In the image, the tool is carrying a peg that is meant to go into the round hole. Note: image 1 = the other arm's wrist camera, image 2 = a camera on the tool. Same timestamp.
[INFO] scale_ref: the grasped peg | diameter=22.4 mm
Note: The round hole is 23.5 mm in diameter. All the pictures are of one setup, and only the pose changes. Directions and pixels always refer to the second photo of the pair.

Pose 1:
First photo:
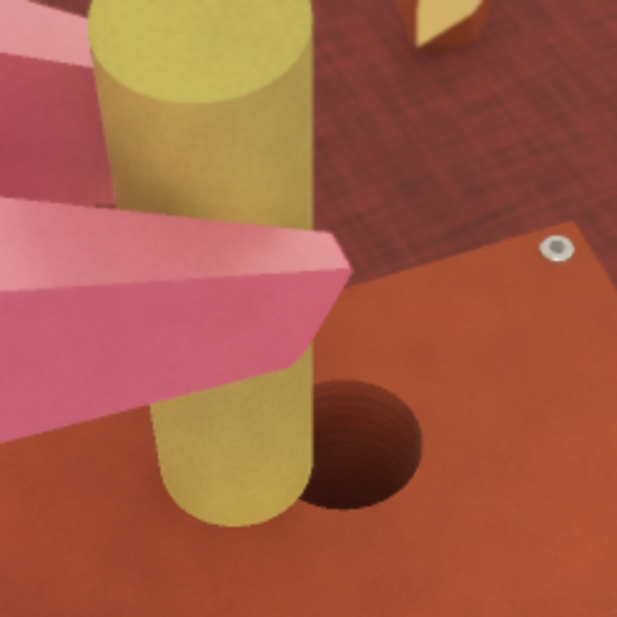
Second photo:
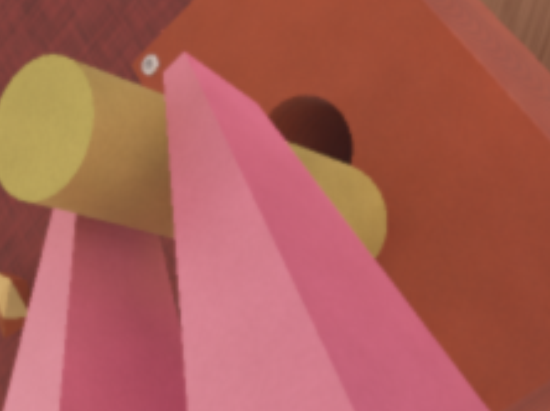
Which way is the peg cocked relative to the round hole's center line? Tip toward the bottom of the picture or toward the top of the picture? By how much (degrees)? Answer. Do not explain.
down, 2°
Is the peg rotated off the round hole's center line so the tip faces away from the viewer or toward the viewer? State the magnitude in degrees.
away, 2°
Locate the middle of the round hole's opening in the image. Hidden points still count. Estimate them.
(302, 149)
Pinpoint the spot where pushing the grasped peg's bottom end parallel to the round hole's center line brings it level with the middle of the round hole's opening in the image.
(335, 219)

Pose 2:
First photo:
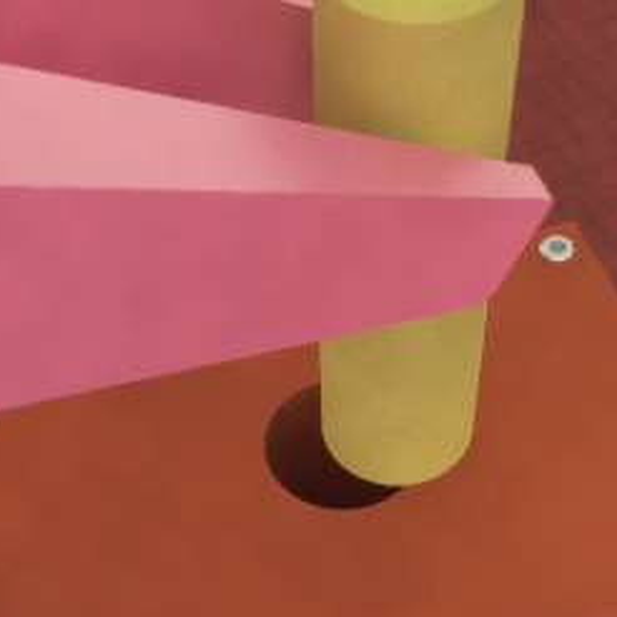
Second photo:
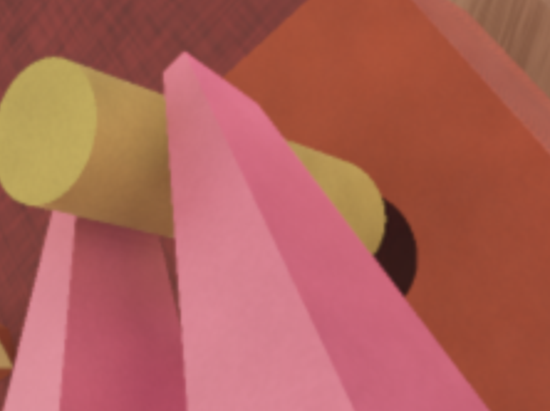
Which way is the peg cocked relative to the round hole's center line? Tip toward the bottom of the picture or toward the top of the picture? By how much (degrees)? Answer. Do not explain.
0°
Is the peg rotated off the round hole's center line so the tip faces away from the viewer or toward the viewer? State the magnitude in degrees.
0°
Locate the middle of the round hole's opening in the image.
(358, 252)
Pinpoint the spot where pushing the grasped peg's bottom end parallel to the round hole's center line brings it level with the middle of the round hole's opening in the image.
(331, 215)

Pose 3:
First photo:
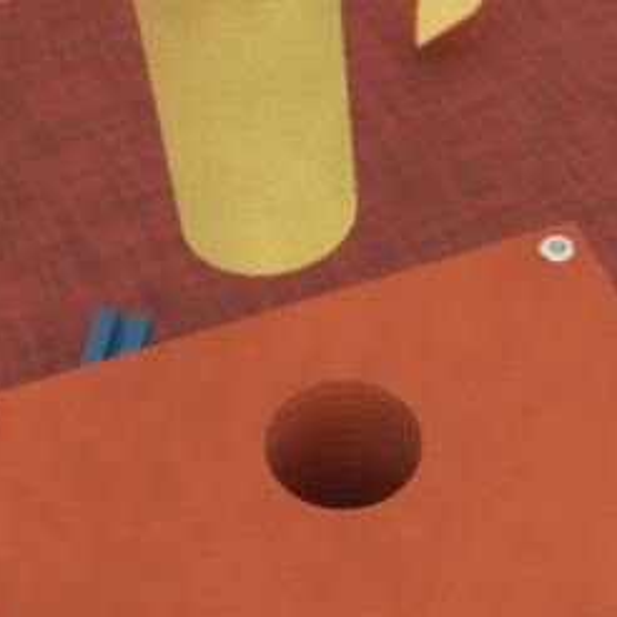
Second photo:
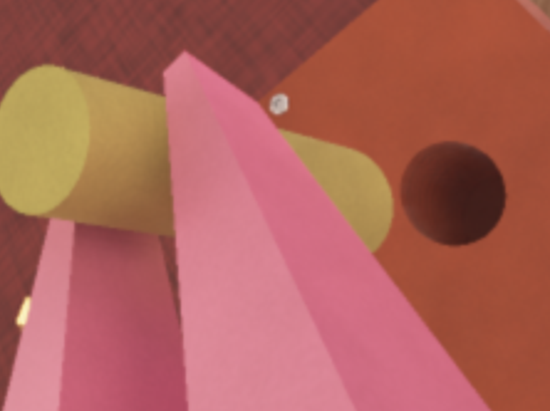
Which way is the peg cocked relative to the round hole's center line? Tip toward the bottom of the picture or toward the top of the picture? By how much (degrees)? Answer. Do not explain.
up, 6°
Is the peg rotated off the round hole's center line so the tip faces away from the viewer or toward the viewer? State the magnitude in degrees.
toward, 1°
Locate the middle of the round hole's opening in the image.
(450, 192)
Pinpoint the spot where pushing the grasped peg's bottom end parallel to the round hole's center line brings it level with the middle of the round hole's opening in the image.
(433, 241)

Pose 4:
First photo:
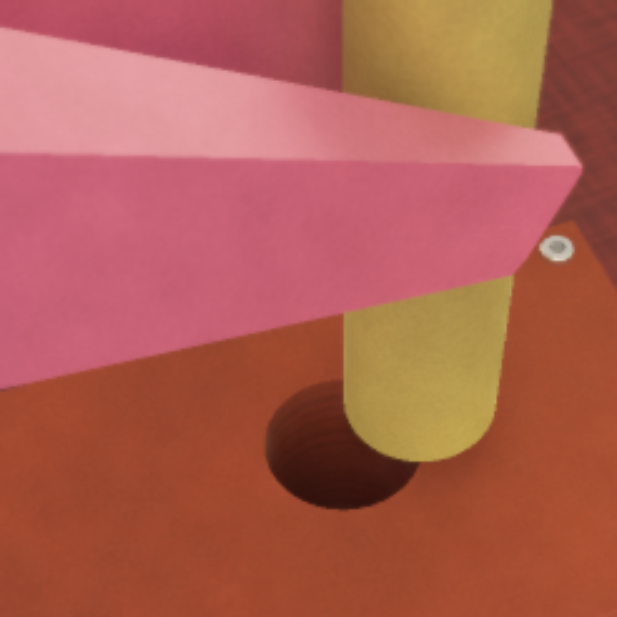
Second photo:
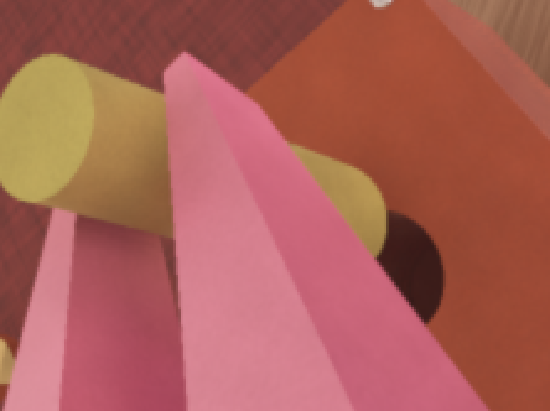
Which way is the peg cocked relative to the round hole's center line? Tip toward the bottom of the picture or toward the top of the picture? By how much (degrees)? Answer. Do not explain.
0°
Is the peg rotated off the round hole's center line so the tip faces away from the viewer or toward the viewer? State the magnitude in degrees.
0°
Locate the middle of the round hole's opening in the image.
(382, 272)
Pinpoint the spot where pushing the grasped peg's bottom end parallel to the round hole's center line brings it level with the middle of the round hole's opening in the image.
(340, 221)

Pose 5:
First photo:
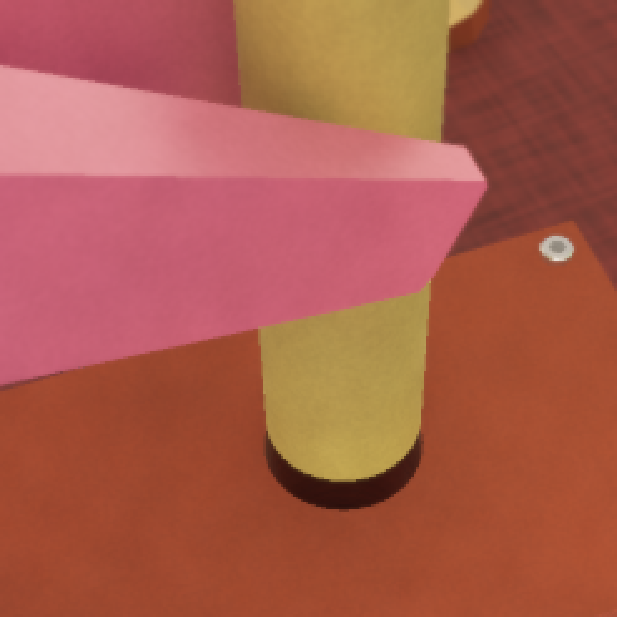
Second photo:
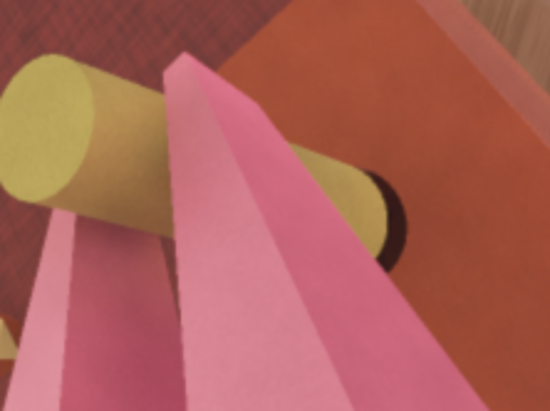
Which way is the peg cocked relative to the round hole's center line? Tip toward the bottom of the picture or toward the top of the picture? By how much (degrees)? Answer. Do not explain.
0°
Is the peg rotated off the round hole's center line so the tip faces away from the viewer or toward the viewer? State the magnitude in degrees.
0°
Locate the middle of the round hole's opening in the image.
(351, 224)
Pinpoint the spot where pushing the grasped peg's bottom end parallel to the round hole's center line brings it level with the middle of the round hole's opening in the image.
(351, 224)

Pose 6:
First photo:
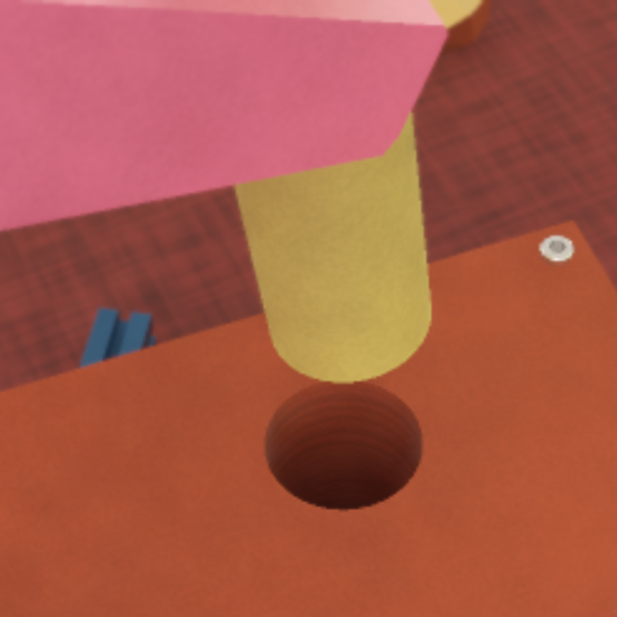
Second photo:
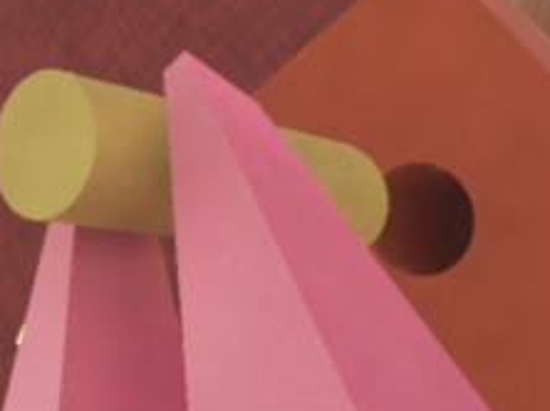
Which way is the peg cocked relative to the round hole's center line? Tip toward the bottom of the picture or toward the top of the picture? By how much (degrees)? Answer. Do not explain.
up, 5°
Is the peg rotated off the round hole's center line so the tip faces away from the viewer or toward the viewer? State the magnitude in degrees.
away, 3°
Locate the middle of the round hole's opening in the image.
(417, 217)
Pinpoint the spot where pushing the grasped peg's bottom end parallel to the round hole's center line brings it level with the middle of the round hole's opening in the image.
(391, 220)
